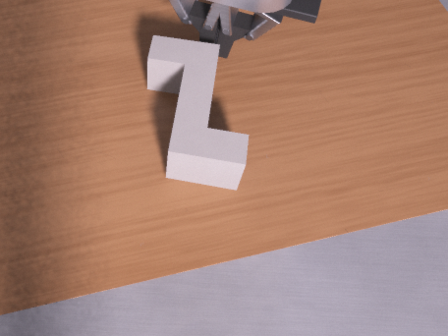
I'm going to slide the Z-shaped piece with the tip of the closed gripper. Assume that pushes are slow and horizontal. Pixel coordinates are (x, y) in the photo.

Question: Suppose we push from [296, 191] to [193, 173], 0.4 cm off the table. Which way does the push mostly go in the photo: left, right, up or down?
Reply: left

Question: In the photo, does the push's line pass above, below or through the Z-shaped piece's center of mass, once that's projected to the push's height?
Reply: Below it

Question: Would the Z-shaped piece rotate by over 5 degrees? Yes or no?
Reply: Yes
